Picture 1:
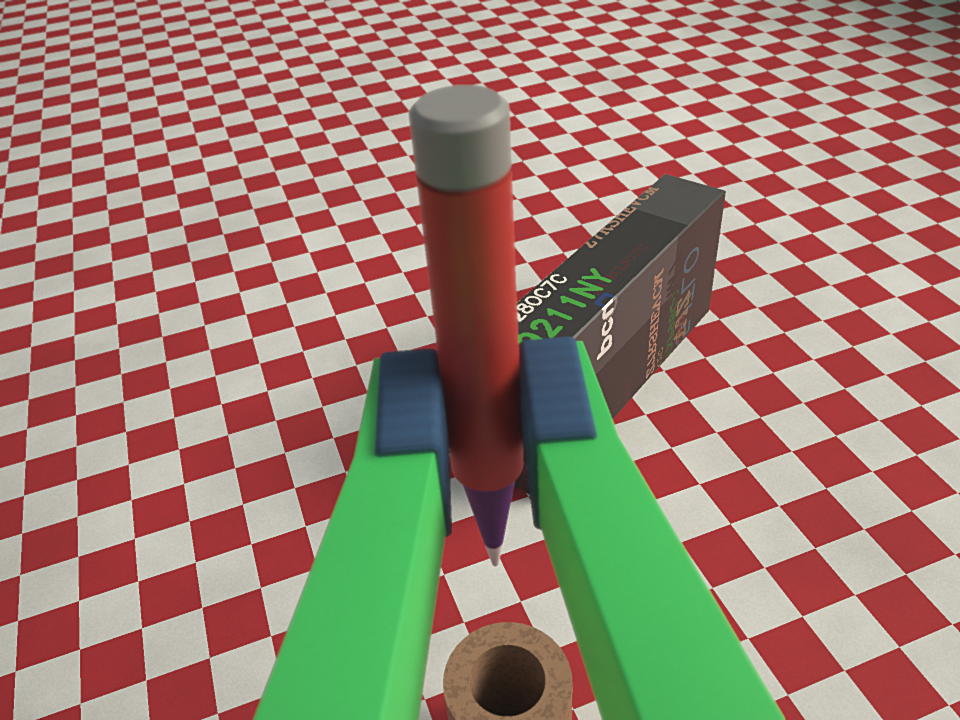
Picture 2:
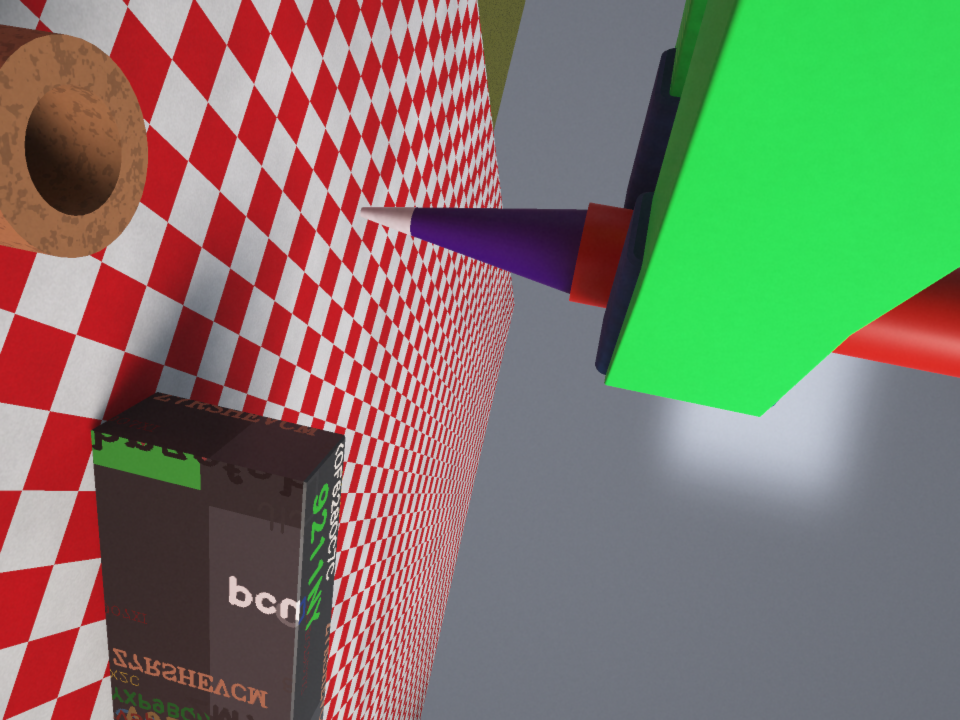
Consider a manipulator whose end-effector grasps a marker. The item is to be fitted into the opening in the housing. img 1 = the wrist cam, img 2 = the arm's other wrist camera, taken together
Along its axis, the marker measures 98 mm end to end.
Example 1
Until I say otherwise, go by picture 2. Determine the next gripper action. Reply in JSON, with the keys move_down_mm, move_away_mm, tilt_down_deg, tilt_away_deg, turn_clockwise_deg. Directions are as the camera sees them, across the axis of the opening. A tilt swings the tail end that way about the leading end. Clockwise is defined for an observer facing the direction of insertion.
{"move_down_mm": -1.0, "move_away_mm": -2.0, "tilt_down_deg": 0, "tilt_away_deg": 0, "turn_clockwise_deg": 0}
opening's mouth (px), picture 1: [507, 679]
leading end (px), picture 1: [495, 563]
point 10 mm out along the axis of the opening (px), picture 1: [505, 656]
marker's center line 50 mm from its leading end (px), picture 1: [480, 380]
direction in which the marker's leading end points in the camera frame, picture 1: [0.07, 0.76, 0.65]
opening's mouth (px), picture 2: [77, 152]
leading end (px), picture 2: [361, 211]
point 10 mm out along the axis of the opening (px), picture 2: [141, 164]
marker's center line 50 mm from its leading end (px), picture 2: [737, 281]
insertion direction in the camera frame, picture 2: [-0.97, -0.20, 0.13]
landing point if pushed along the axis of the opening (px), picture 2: [87, 161]
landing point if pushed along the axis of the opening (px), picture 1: [504, 670]
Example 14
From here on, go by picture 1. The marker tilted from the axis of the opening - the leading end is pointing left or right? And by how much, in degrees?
0 degrees
